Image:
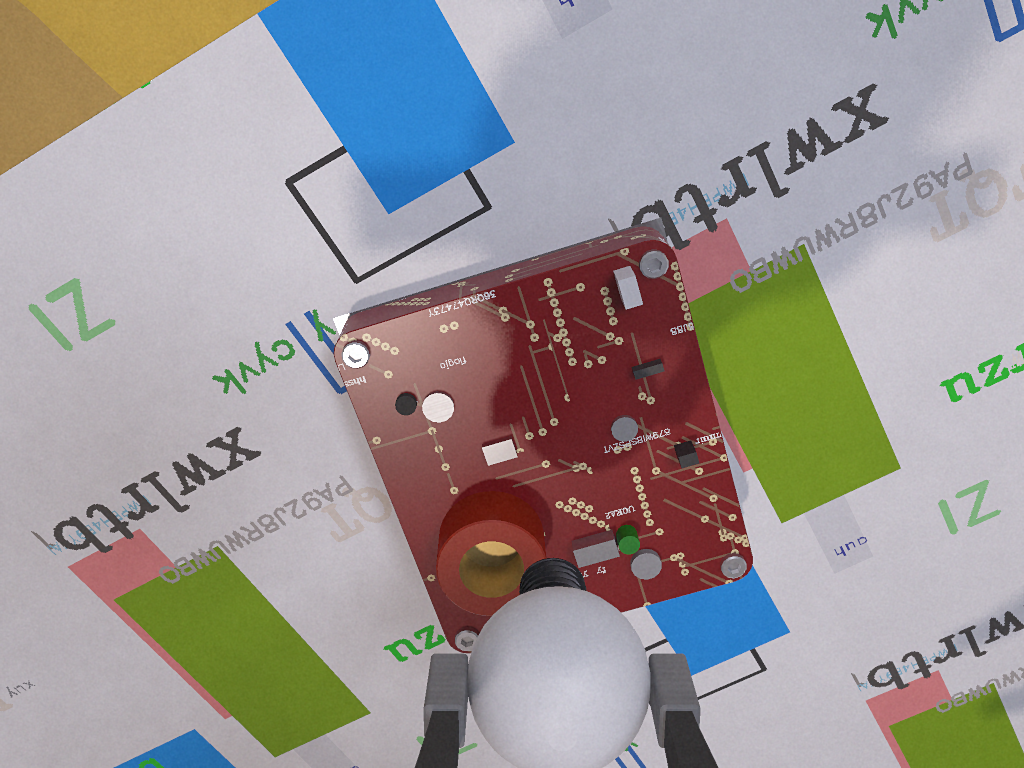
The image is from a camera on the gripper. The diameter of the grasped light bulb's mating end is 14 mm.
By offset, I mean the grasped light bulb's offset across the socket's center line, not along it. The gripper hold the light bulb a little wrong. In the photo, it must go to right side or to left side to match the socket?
Left side

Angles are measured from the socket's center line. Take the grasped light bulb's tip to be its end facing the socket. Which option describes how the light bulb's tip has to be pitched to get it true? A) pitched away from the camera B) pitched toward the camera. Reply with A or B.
B

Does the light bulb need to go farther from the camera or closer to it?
Farther from the camera, by 13 mm.
